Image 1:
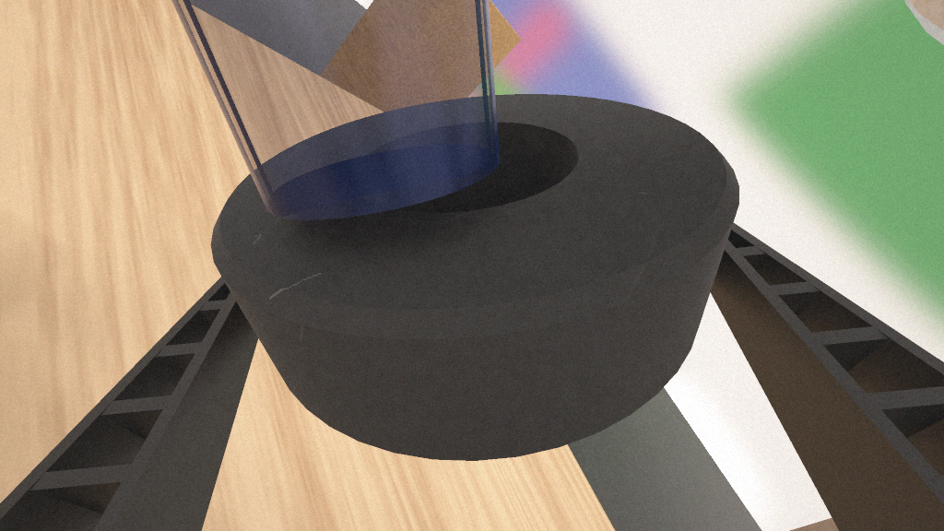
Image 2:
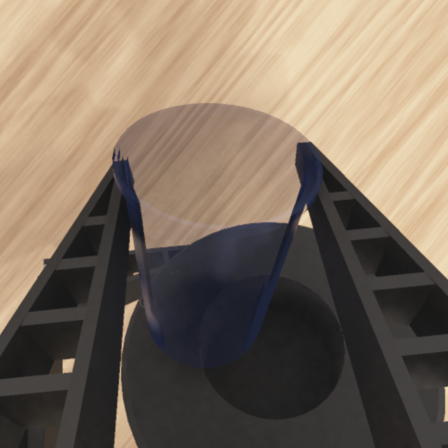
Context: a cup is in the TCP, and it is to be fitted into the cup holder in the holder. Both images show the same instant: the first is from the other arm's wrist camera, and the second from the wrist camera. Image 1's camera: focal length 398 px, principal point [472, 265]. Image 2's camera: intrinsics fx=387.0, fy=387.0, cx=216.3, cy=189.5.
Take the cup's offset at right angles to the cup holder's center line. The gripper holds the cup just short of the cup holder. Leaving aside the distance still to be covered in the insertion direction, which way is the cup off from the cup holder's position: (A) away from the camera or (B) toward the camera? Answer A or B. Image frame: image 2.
A
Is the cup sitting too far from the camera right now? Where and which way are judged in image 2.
Yes
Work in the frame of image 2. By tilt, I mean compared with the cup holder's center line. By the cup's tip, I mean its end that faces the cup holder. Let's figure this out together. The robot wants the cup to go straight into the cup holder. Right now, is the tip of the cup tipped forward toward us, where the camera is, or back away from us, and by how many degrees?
Forward toward us, 4 degrees.
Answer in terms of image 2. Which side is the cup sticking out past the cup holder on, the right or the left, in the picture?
left
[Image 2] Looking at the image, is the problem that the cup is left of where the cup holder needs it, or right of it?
It's left of it.
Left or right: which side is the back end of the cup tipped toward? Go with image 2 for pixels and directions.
Right
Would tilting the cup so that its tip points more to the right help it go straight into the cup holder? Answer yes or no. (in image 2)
yes
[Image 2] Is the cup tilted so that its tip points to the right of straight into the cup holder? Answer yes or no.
no
